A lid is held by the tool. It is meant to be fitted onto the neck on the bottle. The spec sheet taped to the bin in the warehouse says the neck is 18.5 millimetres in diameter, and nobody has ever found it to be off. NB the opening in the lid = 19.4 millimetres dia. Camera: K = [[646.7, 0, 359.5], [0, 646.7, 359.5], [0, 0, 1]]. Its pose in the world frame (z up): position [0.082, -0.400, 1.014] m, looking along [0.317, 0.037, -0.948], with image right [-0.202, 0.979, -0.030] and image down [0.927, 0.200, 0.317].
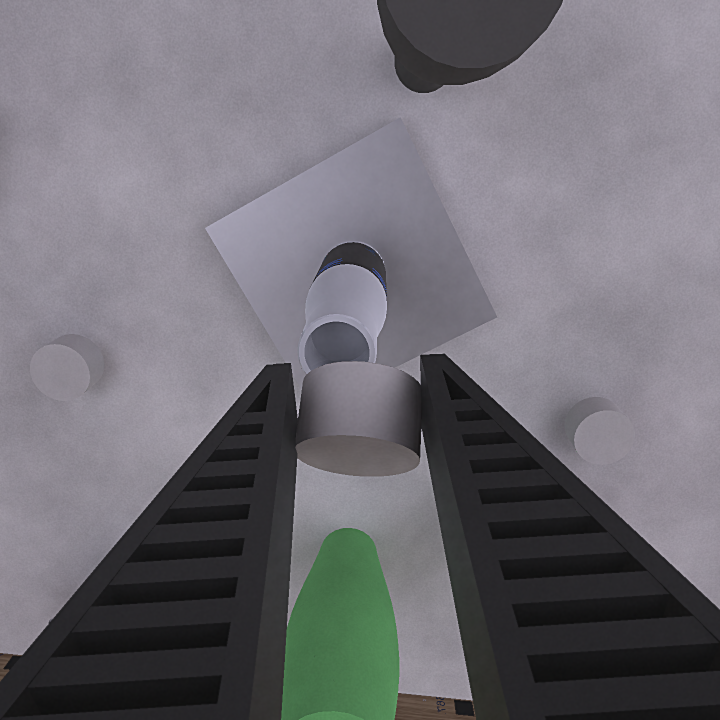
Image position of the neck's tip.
(336, 353)
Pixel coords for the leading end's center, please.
(362, 387)
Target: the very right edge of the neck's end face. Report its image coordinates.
(376, 358)
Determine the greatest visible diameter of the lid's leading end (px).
120 px
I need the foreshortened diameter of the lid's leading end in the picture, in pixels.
50 px
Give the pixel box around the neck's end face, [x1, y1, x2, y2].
[297, 314, 376, 390]
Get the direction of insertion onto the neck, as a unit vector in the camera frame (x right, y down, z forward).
[0.03, -0.32, 0.95]
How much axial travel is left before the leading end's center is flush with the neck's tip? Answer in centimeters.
2.24 cm
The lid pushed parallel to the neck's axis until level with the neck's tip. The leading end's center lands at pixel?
(365, 353)
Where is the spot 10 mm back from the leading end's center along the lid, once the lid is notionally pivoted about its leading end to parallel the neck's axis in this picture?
(361, 407)
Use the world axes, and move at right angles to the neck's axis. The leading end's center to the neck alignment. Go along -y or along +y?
-y
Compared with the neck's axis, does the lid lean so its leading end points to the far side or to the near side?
Near side
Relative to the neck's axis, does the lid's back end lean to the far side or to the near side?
Far side
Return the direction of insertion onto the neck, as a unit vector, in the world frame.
[0.00, 0.00, -1.00]
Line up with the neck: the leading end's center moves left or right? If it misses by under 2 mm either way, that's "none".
Left
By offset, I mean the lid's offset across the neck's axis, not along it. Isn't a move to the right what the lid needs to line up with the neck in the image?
No
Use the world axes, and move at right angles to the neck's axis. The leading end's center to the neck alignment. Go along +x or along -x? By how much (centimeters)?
+x, 0.14 cm
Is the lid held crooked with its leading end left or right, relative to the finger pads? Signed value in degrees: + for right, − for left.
+8
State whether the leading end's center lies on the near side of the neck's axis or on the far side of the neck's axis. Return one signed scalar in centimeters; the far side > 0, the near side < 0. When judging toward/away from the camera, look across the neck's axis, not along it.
-0.09
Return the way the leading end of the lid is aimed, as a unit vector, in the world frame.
[-0.70, -0.08, -0.71]
